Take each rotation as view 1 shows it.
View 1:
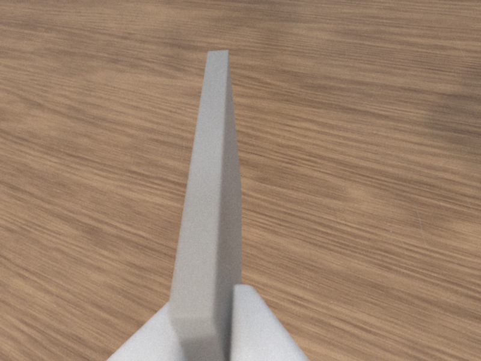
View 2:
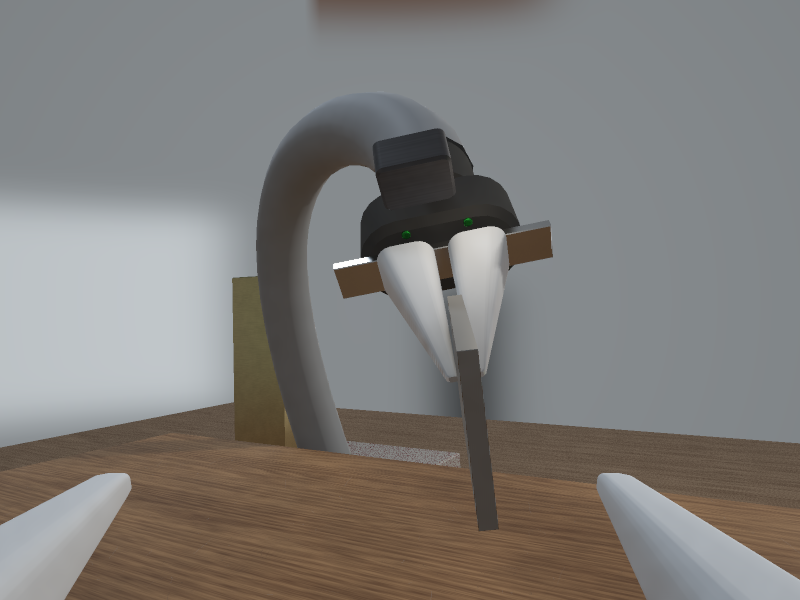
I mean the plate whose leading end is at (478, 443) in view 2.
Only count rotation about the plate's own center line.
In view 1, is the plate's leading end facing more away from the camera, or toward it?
away
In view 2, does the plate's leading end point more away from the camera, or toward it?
toward
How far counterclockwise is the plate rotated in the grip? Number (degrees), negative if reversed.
4
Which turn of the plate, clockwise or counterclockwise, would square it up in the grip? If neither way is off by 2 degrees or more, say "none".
clockwise
